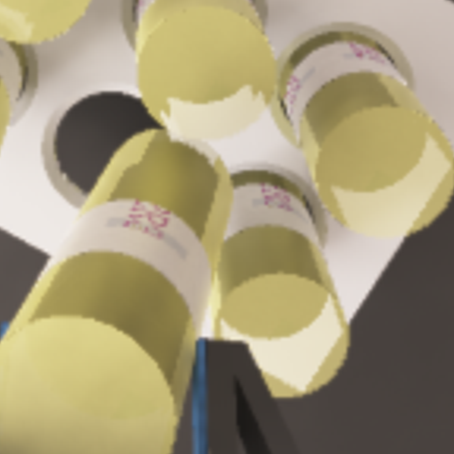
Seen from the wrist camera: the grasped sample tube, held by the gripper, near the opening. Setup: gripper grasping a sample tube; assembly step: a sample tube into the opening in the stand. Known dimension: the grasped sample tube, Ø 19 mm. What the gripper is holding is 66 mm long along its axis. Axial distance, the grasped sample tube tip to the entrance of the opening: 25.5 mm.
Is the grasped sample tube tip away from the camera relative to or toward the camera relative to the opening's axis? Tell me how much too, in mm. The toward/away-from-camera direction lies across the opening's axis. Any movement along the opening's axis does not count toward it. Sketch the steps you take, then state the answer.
Tip at (169, 188), opening at (112, 151)
Gap along the axis ≈ 25.5 mm
Pushed straight in, it lands at (165, 131)
Its miss has a component of 20.3 px toward the camera
Scale that way ≈ 5.61 px/mm
Offset = 20.3 / 5.61 = 3.6 mm
Answer: 3.6 mm toward

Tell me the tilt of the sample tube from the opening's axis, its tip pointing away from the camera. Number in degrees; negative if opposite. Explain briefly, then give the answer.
Tip at (169, 188)
50 mm back along its center line: (107, 338)
If it were straight, that would be at (181, 367)
The difference has a component of 24.0 px toward the camera
At about 8.61 px/mm, that's 24.0 / 8.61 = 2.8 mm
Its tail end leans asin(2.8 / 50) = 3° that way, so its tip points away from the camera
Answer: 3

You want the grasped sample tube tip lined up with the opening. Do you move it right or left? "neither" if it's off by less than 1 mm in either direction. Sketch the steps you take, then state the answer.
Tip at (169, 188), opening at (112, 151)
Gap along the axis ≈ 25.5 mm
Pushed straight in, it lands at (165, 131)
Its miss has a component of 53.6 px right
Scale that way ≈ 5.89 px/mm
Offset = 53.6 / 5.89 = 9.1 mm
Answer: Left

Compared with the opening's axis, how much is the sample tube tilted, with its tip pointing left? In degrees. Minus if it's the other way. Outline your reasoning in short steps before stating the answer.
Tip at (169, 188)
50 mm back along its center line: (107, 338)
If it were straight, that would be at (181, 367)
The difference has a component of 74.3 px left
At about 9.34 px/mm, that's 74.3 / 9.34 = 8.0 mm
Its tail end leans asin(8.0 / 50) = 9° that way, so its tip points right
Answer: -9

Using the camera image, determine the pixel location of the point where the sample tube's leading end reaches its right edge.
(227, 192)

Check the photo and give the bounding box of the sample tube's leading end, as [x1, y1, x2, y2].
[113, 133, 226, 244]

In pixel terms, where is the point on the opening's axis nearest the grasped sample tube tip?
(108, 210)
